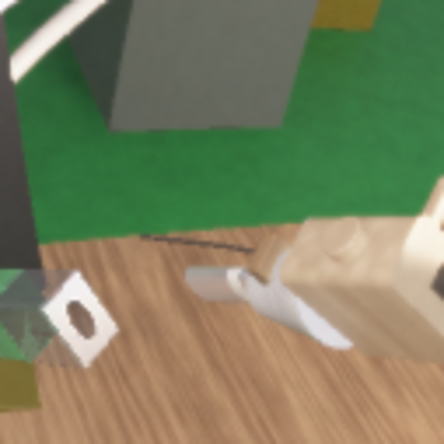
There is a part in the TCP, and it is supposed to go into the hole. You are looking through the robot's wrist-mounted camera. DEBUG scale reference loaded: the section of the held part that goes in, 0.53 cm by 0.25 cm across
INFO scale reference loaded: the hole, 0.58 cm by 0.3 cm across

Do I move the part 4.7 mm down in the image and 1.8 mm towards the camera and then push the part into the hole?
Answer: No. Swing the part's back end 6° away from the camera, pivoting on its tip. Roll it 15° clockwise, as seen from its back end. Then make that move, and slide it straight in.
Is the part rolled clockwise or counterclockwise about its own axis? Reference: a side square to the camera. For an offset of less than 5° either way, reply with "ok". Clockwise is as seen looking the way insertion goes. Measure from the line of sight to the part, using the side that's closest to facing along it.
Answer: Clockwise
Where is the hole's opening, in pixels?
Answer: (81, 319)
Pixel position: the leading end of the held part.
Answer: (201, 284)
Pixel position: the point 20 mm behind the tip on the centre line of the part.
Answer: (322, 288)
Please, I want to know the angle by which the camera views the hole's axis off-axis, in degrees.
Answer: 34
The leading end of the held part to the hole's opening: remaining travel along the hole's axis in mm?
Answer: 20.3 mm
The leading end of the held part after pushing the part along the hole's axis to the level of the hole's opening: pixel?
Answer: (95, 281)
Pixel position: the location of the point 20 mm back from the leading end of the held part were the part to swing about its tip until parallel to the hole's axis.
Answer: (338, 289)
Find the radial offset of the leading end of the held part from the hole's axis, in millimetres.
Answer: 5.0
